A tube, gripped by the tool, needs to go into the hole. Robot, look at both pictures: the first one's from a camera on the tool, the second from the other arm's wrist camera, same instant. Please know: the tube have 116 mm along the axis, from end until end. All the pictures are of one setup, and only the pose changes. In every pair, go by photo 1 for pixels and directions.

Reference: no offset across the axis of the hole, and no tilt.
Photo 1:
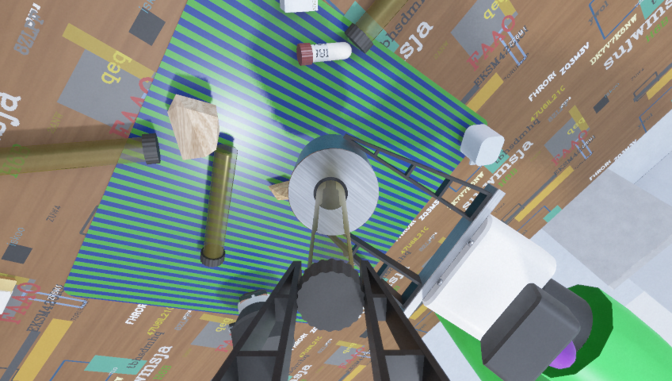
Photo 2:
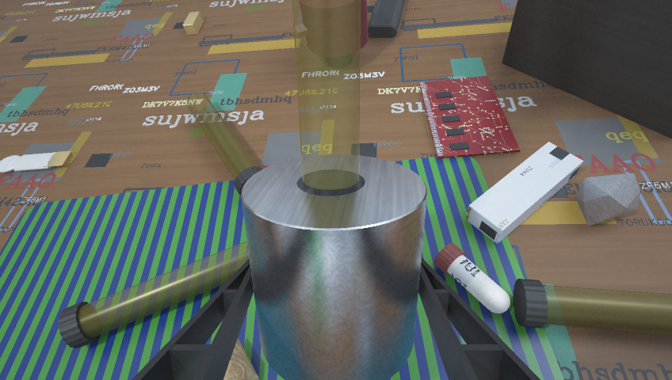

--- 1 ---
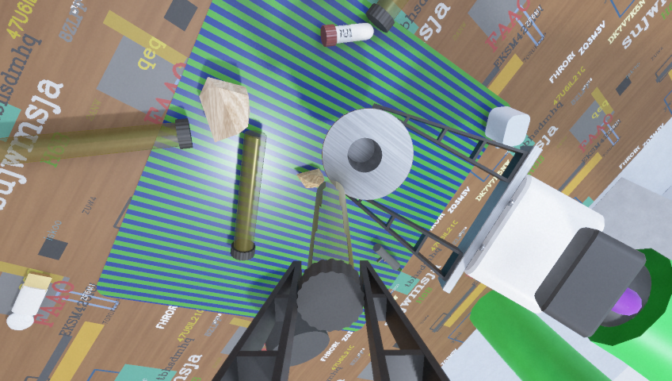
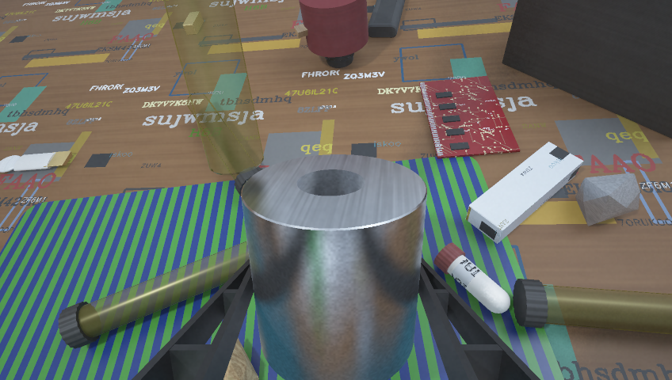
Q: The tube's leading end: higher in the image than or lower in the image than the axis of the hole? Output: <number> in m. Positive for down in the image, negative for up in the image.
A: 0.0229
